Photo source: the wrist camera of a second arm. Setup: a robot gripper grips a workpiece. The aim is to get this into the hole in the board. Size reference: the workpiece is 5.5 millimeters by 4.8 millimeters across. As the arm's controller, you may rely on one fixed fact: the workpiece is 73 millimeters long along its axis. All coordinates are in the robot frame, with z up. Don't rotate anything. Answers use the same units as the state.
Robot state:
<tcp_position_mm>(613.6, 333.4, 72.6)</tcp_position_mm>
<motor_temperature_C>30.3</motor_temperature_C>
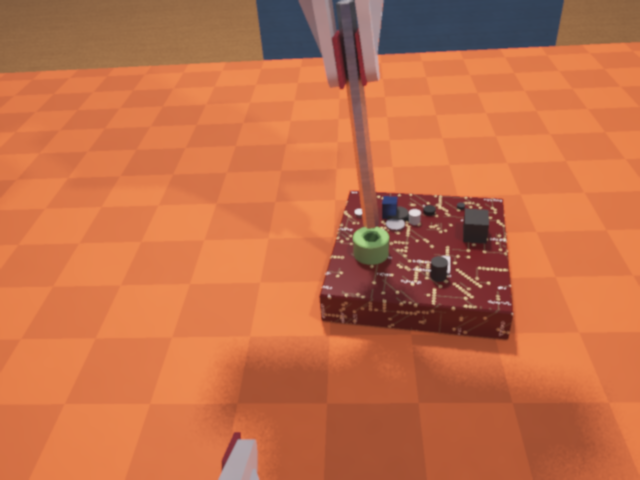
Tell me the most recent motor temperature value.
30.3 C
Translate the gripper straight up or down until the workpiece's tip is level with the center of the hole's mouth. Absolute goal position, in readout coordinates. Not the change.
(613.6, 333.4, 69.7)
